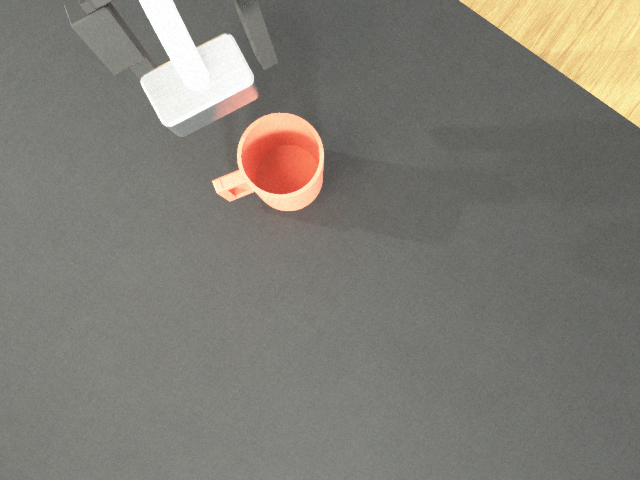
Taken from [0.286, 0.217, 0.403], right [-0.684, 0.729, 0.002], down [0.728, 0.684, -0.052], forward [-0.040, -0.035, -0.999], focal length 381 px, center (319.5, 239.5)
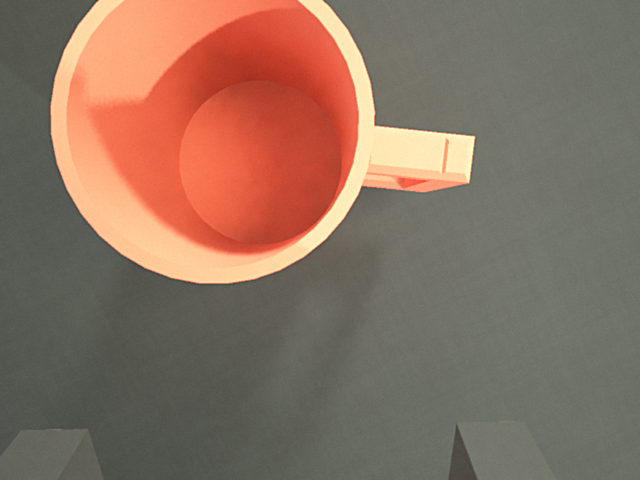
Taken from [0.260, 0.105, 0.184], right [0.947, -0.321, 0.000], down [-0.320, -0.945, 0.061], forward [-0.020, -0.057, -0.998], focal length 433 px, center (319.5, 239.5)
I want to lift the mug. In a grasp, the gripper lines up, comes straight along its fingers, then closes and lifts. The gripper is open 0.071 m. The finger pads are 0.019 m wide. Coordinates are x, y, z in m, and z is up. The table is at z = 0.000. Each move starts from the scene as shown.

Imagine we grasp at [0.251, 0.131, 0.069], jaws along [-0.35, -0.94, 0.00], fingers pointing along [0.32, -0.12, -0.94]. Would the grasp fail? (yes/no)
yes

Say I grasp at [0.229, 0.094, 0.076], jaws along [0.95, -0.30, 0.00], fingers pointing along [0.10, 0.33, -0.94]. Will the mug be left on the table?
Yes
